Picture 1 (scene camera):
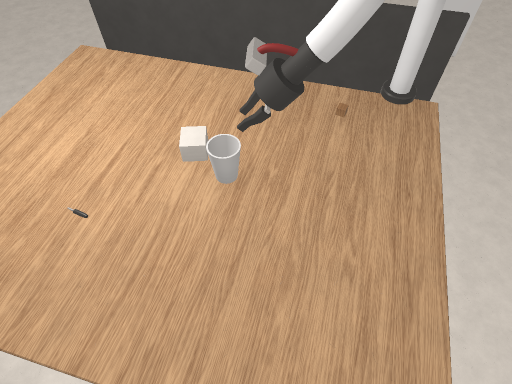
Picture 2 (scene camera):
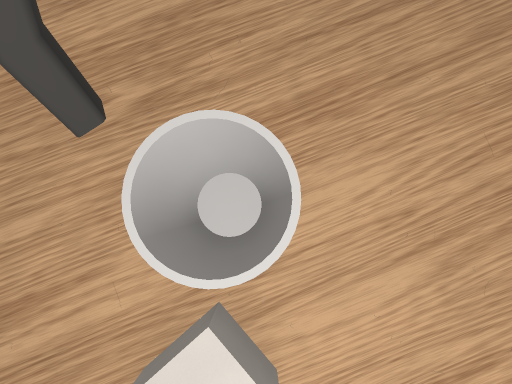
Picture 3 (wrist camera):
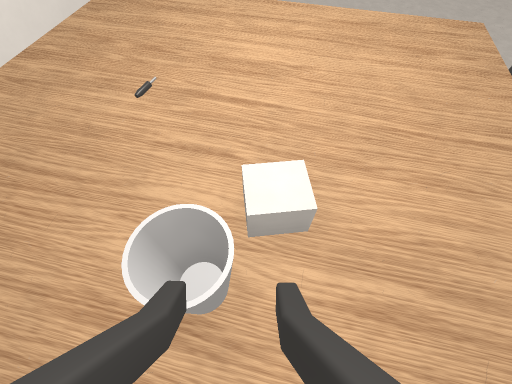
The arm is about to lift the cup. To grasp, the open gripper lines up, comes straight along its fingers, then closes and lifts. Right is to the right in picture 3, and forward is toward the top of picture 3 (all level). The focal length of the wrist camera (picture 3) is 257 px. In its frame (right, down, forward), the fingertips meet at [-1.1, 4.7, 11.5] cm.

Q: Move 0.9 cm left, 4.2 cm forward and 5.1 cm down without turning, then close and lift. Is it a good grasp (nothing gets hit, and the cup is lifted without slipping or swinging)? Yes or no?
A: Yes

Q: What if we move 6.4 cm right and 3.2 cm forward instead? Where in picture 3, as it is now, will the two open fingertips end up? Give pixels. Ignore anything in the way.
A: [319, 231] and [396, 232]

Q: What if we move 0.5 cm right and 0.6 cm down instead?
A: [200, 300] and [286, 301]
